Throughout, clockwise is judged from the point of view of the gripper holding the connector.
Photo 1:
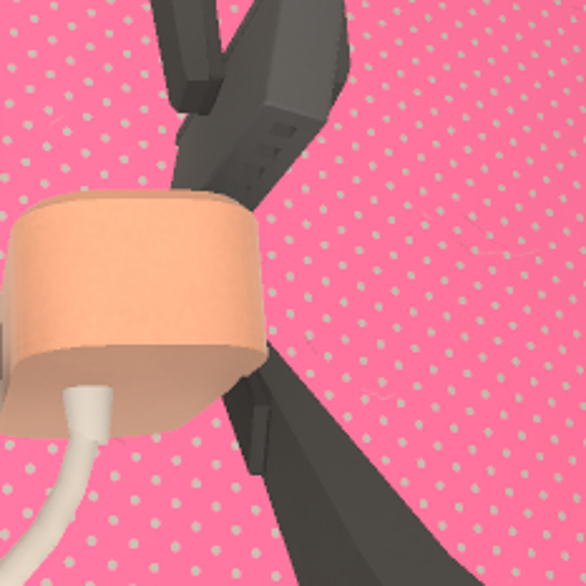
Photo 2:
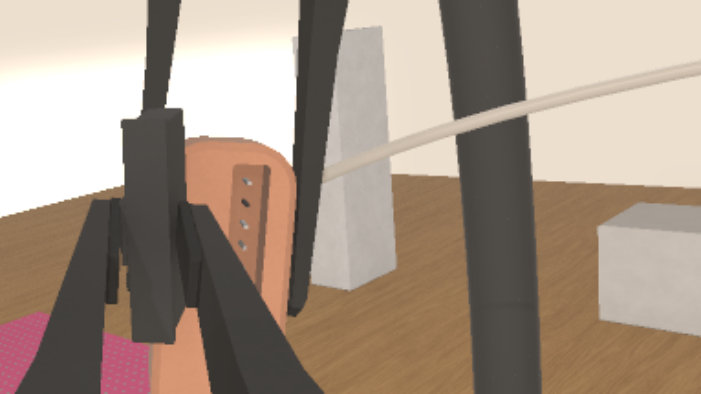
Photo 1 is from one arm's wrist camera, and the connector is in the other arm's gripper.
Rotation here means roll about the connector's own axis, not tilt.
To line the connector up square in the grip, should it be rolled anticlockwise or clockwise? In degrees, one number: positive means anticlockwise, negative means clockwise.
-5.9
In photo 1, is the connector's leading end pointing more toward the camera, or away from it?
Toward
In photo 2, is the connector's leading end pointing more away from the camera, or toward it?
Away
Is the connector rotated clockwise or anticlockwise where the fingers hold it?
Anticlockwise
